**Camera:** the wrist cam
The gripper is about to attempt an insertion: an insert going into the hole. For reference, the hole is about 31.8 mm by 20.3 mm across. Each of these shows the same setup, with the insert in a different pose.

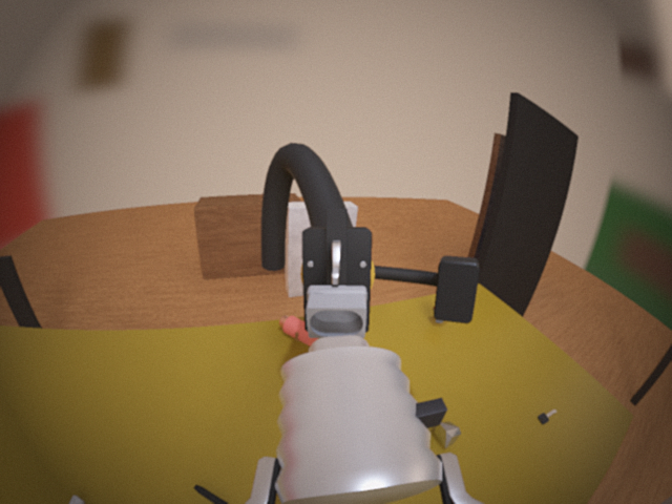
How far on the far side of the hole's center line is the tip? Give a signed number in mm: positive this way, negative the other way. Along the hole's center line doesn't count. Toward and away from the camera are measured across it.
-2.2
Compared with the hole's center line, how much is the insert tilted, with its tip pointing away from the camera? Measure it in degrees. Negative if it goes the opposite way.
1
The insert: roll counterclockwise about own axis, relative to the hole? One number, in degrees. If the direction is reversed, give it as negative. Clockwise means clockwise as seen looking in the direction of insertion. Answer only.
0
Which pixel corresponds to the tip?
(338, 349)
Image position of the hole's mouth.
(336, 324)
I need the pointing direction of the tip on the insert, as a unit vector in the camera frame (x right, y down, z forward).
[-0.10, -0.38, 0.92]

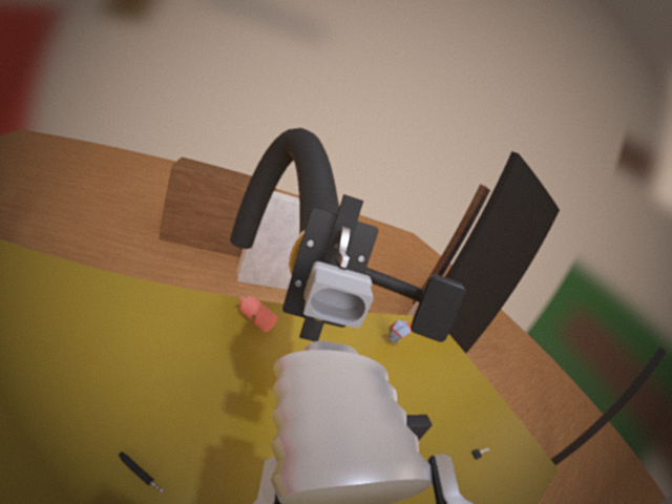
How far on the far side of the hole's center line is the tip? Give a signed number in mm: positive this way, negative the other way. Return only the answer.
16.2
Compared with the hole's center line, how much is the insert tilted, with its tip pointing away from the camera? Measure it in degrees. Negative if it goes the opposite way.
4
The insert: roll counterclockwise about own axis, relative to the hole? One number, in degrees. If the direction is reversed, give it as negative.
-1
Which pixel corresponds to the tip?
(329, 356)
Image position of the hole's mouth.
(338, 306)
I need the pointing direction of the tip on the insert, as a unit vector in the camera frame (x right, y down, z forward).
[-0.15, -0.30, 0.94]
